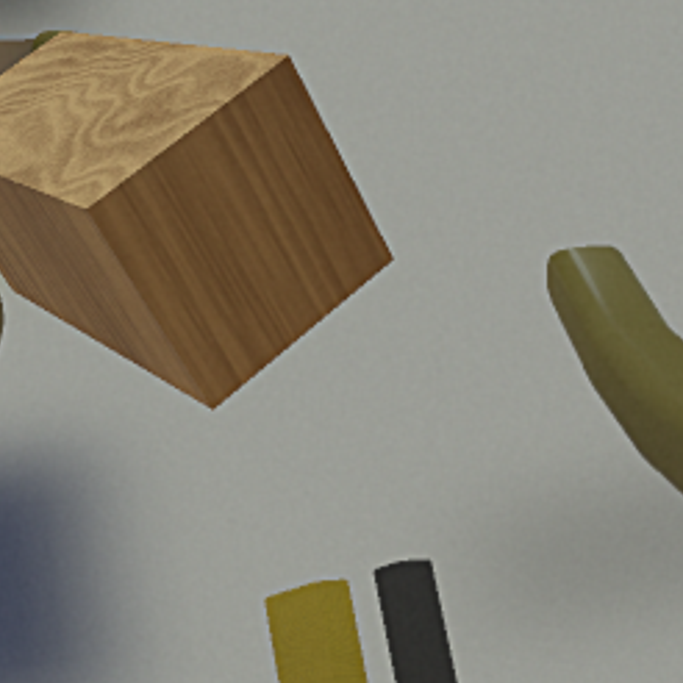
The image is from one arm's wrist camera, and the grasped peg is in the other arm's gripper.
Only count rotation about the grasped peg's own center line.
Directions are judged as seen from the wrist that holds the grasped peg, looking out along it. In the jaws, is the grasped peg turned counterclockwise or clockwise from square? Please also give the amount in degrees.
31.0 degrees clockwise
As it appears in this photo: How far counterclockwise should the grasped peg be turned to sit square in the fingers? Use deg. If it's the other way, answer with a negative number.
-31.0
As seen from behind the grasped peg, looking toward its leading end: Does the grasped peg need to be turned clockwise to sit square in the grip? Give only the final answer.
No
